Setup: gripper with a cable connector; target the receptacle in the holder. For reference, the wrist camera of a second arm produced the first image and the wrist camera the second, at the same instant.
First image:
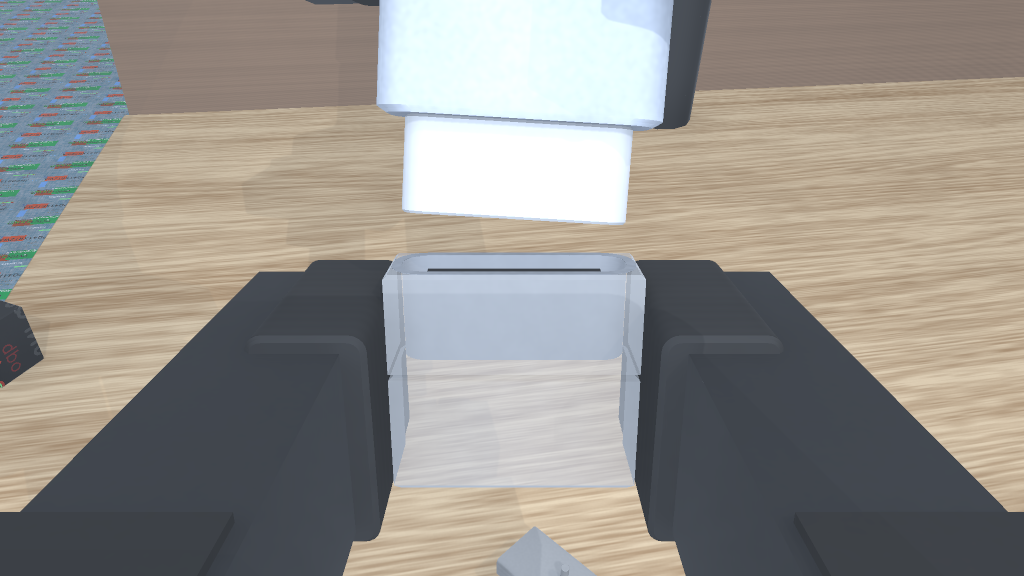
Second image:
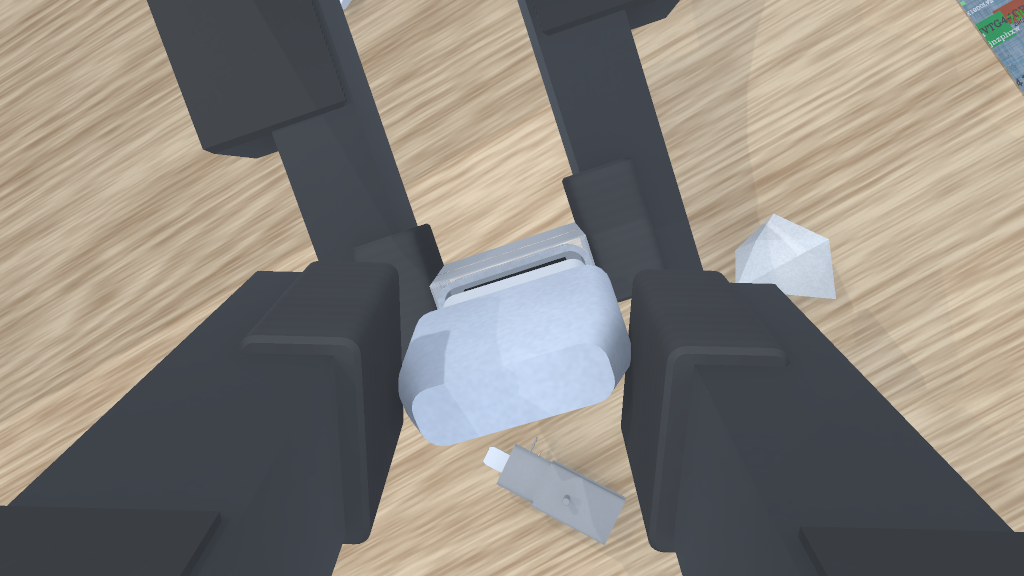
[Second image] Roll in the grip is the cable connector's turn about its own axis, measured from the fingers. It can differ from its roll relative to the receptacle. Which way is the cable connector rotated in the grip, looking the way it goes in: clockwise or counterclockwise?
counterclockwise

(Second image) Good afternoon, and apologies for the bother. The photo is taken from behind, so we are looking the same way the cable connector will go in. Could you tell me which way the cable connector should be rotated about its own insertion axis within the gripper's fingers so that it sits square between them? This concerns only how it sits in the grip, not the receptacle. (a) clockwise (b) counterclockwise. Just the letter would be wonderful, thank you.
a

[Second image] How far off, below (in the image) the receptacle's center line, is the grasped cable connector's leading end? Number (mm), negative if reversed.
0.0

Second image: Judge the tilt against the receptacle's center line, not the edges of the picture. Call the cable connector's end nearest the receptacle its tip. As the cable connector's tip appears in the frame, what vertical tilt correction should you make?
Tip tilted down

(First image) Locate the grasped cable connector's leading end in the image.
[513, 217]

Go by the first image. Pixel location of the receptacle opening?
[514, 263]

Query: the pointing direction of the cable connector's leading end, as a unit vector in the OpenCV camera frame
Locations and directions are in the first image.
[-0.06, 0.99, 0.15]

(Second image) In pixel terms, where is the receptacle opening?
[515, 287]

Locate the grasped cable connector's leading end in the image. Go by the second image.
[515, 293]

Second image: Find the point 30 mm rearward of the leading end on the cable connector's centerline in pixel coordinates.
[512, 389]

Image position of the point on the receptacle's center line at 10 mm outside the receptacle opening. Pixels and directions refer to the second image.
[515, 300]

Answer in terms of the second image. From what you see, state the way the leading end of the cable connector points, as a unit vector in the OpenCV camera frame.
[0.01, -0.33, 0.94]

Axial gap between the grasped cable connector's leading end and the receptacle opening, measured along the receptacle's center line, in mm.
4.8 mm

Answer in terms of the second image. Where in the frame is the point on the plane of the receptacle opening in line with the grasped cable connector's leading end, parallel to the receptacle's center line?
[516, 287]

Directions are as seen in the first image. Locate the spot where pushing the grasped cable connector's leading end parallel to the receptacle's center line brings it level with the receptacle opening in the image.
[513, 263]
